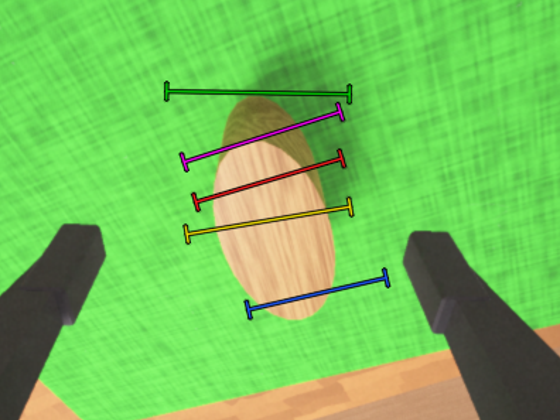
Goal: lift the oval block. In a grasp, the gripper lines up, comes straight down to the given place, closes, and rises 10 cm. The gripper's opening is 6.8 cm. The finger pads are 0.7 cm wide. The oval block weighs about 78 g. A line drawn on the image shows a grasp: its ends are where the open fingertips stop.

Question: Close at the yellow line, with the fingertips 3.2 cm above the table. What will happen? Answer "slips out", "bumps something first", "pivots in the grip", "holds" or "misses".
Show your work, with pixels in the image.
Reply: Open fingertips: (186, 234) and (350, 206)
Way in: clear.
The fingers overlap it by 1.3 cm from their tips.
Width at the pads: 4.2 cm
Once gripped, the pads press on it head-on.
Weight: about 78 g
Center of mass: (275, 209), 0.2 cm horizontally from the middle of where it's gripped
The pads can hold that.
Answer: holds
